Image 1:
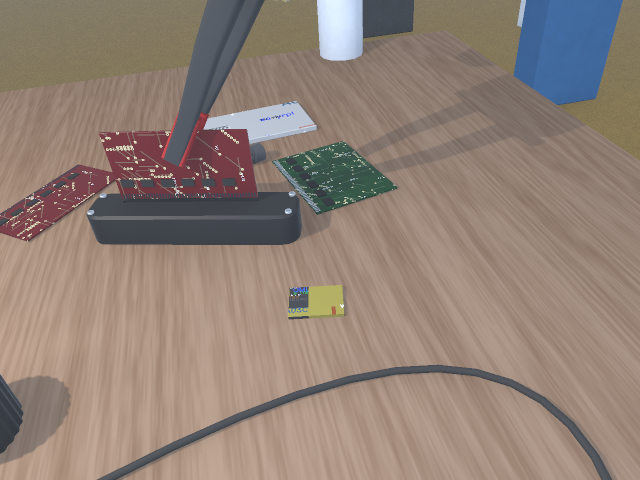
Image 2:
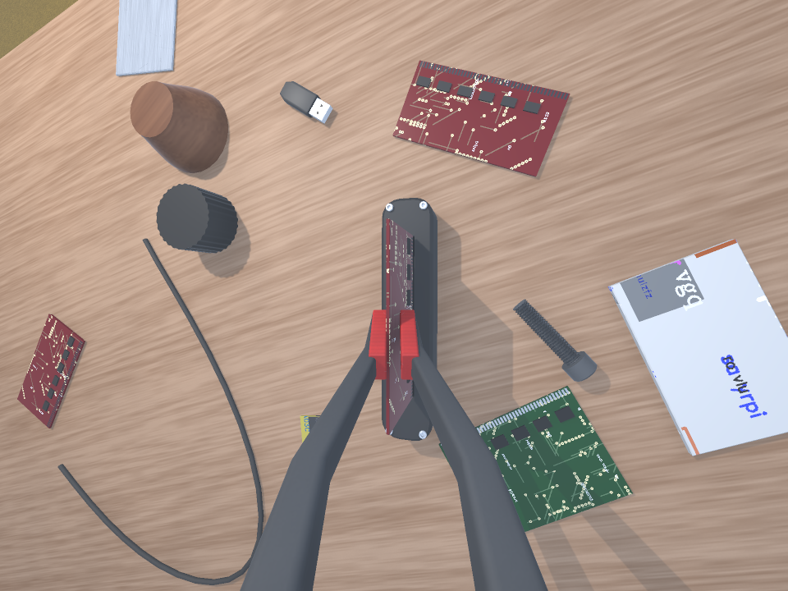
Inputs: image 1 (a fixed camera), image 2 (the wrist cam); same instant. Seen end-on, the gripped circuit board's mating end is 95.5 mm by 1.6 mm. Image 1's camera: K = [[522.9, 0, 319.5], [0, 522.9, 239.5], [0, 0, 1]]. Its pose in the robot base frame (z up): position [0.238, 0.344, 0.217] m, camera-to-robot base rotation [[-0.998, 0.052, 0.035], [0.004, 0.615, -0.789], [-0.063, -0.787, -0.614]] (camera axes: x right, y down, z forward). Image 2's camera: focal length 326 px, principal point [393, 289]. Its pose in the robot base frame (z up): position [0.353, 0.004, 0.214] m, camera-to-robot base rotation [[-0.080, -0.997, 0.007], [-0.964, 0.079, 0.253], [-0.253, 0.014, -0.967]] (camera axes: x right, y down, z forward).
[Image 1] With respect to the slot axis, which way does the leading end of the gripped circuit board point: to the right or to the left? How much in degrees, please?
0.2 deg right
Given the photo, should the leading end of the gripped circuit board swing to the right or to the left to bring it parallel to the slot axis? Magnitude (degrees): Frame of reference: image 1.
0.2 deg left
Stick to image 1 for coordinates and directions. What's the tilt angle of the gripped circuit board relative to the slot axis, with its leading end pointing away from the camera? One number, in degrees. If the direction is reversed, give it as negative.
0.3
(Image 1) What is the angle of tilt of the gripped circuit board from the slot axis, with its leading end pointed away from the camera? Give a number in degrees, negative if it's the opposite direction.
0.3
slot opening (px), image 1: [190, 200]
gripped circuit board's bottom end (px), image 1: [189, 197]
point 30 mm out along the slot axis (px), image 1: [180, 162]
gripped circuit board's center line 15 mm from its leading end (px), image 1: [184, 178]
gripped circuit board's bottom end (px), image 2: [411, 316]
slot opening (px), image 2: [412, 316]
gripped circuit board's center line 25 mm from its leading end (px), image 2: [401, 321]
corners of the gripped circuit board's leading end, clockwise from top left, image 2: [410, 239], [412, 239], [412, 393], [409, 393]
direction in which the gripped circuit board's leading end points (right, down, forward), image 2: [0.26, -0.01, 0.97]
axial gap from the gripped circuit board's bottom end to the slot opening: 3 mm
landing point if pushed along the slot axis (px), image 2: [412, 316]
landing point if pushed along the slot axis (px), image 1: [190, 200]
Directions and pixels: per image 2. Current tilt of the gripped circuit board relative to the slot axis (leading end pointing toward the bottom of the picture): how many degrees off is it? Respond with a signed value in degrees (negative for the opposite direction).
0.1
